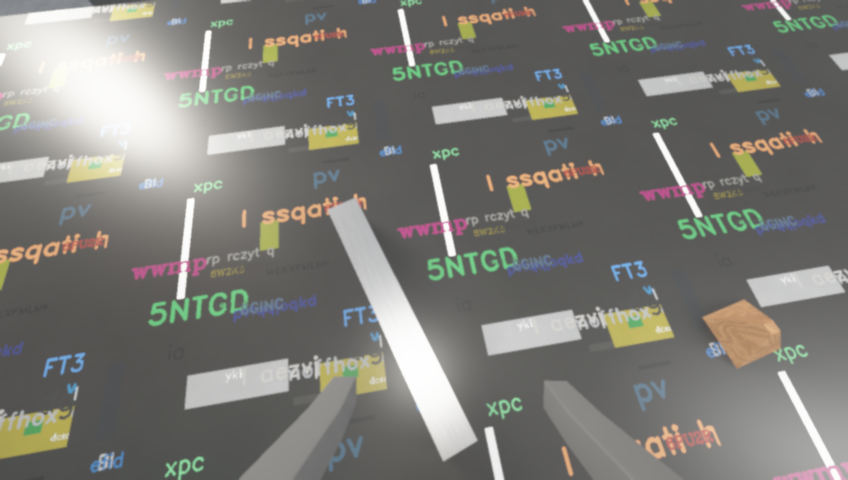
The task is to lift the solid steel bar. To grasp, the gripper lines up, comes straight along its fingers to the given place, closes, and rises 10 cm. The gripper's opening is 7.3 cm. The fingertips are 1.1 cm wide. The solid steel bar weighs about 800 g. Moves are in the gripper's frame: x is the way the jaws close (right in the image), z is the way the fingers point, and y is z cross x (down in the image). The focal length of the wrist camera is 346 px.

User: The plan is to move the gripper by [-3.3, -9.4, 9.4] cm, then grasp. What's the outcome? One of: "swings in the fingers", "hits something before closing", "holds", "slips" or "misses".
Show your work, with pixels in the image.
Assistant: Open fingertips: [336, 178] and [448, 180]
Their height above the table: 4.5 cm
Way in: clear.
Between the pads: nothing. They close 2.9 cm to the side of it.
Answer: misses

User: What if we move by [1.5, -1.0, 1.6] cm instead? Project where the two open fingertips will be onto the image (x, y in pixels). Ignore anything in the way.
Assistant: [398, 351] and [566, 354]

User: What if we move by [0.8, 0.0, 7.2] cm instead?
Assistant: [394, 333] and [516, 335]

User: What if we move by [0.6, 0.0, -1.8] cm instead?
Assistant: [362, 415] and [578, 420]

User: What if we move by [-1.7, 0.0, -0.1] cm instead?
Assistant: [312, 390] and [499, 394]

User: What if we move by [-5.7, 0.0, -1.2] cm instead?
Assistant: [190, 402] and [394, 406]

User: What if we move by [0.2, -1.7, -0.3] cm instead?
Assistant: [359, 349] and [551, 353]

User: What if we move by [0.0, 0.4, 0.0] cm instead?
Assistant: [356, 399] and [543, 403]
